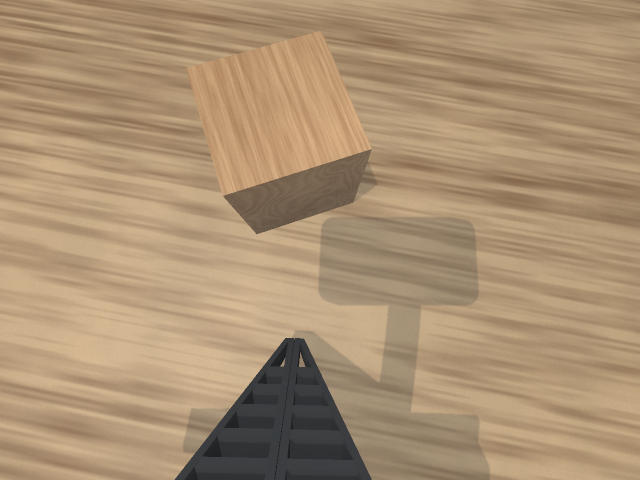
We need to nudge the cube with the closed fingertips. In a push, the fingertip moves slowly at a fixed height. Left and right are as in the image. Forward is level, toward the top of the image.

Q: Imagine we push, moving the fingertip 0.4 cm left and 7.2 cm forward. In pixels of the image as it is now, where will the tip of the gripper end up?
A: [288, 191]

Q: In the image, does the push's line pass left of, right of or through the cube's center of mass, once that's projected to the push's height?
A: Through it

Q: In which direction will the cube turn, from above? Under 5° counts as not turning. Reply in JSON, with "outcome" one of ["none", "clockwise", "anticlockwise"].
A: {"outcome": "none"}

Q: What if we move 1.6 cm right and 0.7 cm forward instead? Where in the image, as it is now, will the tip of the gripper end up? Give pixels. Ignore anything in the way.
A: [331, 326]

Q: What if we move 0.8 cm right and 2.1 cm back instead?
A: [313, 395]
